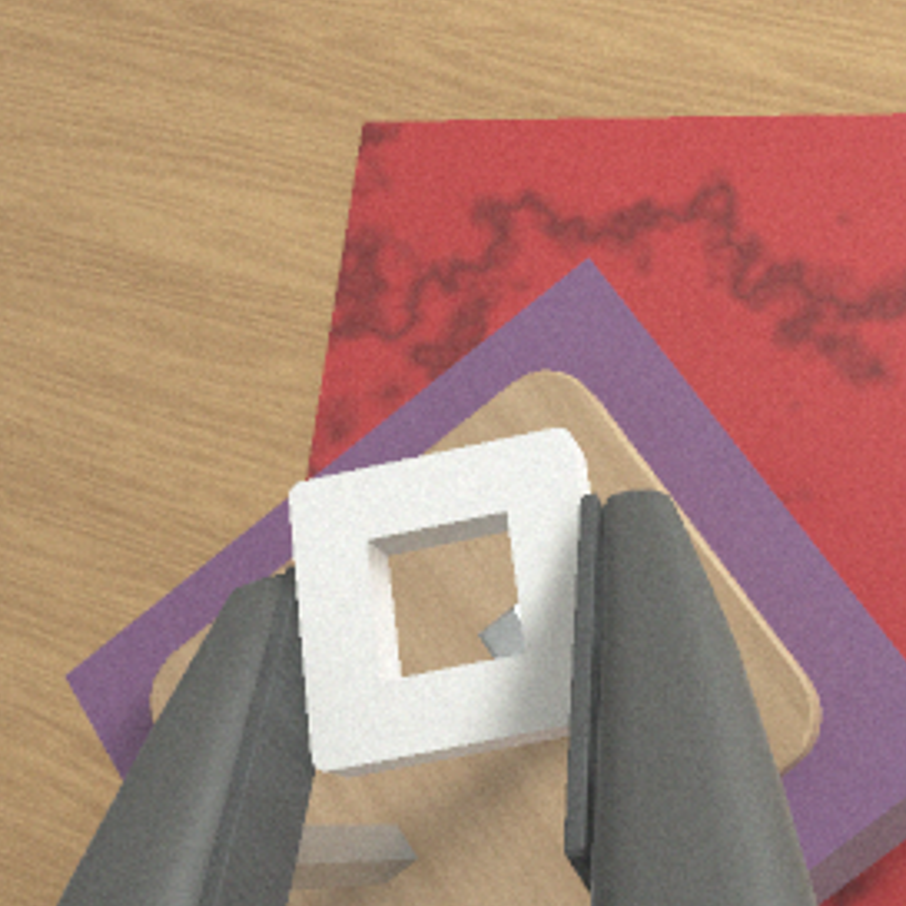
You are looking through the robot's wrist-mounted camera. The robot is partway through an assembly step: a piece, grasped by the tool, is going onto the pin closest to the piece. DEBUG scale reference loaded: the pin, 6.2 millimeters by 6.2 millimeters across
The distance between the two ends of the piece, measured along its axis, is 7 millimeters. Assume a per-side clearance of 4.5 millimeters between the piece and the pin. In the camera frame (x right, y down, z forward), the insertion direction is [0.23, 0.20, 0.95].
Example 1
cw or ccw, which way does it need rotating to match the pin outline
ccw
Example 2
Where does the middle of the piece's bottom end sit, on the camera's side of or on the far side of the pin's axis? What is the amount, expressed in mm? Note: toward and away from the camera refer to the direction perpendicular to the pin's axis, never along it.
0.6 mm to the camera's side
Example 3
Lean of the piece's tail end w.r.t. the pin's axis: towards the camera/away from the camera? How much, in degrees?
3 degrees towards
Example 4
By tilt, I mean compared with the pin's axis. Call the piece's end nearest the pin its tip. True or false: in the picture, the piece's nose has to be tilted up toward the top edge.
True
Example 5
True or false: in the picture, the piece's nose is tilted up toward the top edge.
False
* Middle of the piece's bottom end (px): [463, 609]
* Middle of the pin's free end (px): [509, 637]
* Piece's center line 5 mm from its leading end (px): [449, 599]
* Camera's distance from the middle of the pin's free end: 16.6 cm
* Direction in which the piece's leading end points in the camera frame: [0.14, 0.27, 0.95]
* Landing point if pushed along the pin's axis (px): [516, 631]
